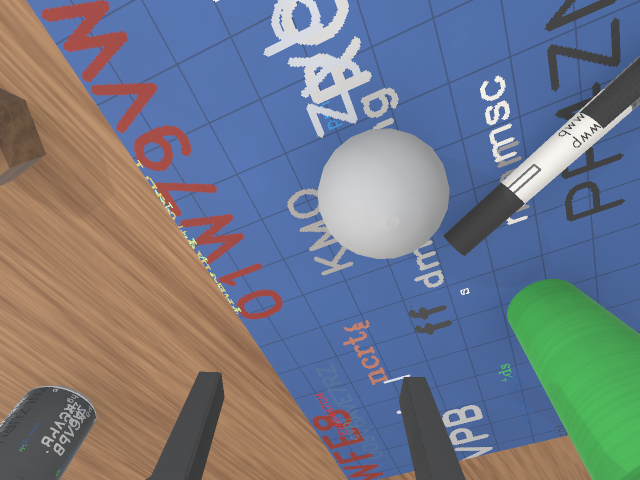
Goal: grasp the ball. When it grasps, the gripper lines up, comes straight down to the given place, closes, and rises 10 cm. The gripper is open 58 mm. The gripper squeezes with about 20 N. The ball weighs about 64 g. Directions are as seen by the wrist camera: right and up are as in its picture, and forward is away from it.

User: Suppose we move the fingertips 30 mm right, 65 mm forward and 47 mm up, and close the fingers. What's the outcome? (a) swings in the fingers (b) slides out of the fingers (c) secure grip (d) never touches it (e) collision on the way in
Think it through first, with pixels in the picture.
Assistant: Open fingertips: [317, 240] and [431, 243]
Their height above the table: 26 mm
Way in: clear.
The fingers overlap it by 24 mm from their tips.
They meet a corner or a slope.
That's too steep for friction to hold.
Answer: b

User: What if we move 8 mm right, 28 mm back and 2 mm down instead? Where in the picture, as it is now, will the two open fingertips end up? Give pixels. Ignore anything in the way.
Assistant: [224, 438] and [457, 443]

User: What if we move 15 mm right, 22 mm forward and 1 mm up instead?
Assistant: [277, 358] and [427, 362]

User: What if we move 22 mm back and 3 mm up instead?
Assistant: [200, 407] and [419, 412]

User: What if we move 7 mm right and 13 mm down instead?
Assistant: [245, 423] and [423, 427]

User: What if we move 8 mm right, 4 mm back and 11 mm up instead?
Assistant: [245, 353] and [429, 357]

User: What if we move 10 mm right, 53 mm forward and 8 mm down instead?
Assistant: [274, 357] and [396, 360]

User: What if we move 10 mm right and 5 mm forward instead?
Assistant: [257, 379] and [428, 383]
